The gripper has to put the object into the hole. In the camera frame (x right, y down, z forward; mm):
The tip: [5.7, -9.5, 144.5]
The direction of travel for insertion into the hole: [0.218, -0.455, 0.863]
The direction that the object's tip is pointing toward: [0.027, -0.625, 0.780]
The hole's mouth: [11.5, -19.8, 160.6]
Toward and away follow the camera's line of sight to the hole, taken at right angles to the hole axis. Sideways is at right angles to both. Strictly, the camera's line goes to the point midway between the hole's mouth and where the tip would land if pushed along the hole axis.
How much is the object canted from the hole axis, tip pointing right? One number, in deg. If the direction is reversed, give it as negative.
-14
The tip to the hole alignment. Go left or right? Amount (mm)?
Right, 0.8 mm
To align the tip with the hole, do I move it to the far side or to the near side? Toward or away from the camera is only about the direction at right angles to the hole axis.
Near side
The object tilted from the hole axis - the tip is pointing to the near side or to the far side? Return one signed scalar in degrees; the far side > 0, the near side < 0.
-6
